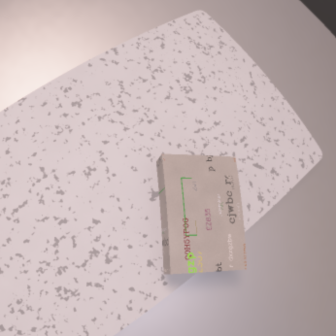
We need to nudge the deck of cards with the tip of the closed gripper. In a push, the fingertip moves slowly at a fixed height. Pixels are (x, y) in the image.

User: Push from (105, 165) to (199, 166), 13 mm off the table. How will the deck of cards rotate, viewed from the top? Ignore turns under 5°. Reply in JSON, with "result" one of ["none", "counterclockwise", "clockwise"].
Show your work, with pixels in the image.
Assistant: In the image, it goes mostly right.
The center of mass is at (202, 213).
The push's line passes above the center of mass.
Pushing right, above the center of mass, turns it clockwise.
Answer: {"result": "clockwise"}
